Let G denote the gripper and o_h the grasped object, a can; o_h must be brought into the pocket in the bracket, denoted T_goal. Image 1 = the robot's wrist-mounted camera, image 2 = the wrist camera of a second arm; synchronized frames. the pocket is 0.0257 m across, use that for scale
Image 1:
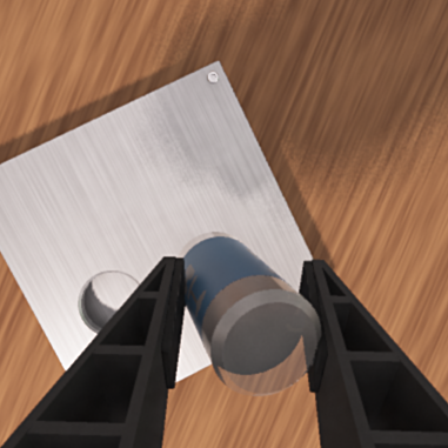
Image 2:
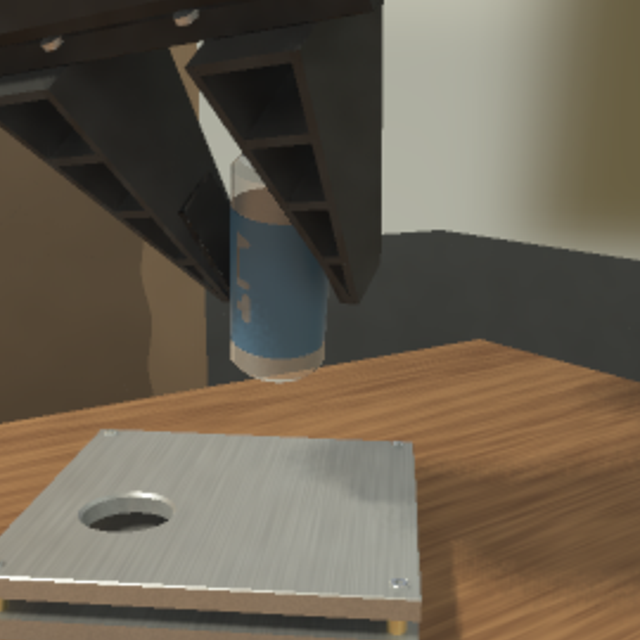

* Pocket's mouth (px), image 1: (112, 303)
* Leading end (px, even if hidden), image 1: (212, 268)
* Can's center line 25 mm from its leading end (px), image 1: (233, 297)
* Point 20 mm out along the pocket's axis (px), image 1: (103, 314)
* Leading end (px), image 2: (276, 362)
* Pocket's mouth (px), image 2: (127, 511)
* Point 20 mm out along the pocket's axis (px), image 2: (123, 445)
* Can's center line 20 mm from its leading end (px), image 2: (279, 293)
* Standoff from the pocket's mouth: 45.4 mm
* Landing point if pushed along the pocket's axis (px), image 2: (277, 517)
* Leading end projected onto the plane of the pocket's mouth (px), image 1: (205, 255)
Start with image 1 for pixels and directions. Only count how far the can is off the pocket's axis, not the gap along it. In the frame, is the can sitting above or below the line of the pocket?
Above
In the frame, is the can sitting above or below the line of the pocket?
Above
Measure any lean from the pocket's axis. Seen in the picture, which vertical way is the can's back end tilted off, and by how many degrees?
Down, 12°
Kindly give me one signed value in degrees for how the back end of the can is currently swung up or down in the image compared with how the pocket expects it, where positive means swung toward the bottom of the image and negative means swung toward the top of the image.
+12°
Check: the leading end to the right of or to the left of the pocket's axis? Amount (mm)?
38.3 mm right
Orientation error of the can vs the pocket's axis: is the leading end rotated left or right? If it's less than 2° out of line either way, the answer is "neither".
Left
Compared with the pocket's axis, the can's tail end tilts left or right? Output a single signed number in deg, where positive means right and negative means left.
10
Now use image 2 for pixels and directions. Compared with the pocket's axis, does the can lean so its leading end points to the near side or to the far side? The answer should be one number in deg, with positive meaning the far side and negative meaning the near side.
15
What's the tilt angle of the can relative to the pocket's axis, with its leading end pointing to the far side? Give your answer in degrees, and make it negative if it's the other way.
15
